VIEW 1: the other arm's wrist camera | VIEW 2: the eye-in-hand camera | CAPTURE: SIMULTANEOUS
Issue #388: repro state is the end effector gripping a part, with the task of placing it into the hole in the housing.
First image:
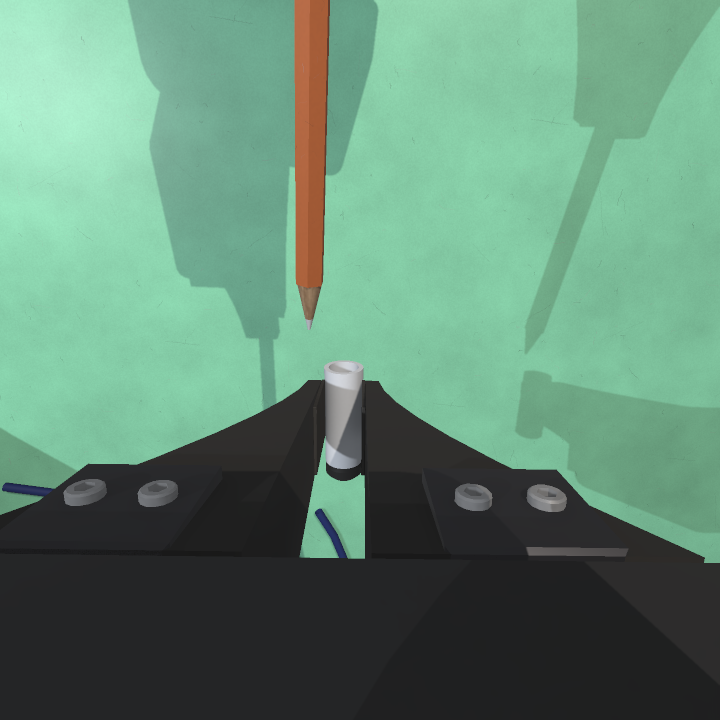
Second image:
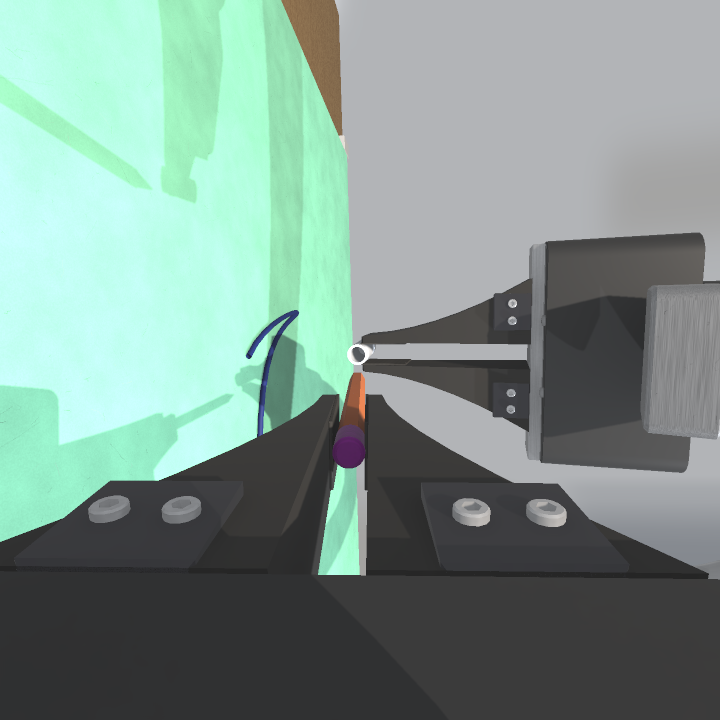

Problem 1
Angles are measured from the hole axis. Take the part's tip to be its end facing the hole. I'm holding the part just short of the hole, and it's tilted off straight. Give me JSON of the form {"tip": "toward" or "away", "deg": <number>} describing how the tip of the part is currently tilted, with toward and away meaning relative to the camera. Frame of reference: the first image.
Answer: {"tip": "away", "deg": 9}
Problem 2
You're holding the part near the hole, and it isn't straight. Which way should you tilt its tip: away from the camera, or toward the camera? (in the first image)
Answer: toward
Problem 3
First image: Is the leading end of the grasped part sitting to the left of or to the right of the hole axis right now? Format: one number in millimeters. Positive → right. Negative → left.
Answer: -9.2
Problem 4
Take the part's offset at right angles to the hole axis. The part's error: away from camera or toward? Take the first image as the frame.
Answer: Toward the camera.
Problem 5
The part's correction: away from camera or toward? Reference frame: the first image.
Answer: Away from the camera.
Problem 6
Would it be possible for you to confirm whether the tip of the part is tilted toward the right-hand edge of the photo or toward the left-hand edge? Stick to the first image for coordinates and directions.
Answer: It is tilted toward the left-hand edge.
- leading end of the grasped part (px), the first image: (309, 329)
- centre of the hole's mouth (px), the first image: (343, 367)
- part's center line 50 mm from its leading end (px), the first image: (311, 116)
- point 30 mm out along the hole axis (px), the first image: (343, 257)
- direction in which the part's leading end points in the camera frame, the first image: [-0.06, 0.87, 0.48]
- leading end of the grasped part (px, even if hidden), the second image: (357, 375)
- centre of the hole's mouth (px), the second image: (357, 354)
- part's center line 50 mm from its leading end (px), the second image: (355, 392)
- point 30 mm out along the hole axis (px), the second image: (346, 363)
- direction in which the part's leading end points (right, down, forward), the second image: [0.01, -0.10, 1.00]
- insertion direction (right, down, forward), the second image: [0.16, -0.15, 0.97]
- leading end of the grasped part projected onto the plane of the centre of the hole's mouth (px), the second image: (361, 371)
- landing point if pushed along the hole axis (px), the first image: (310, 369)
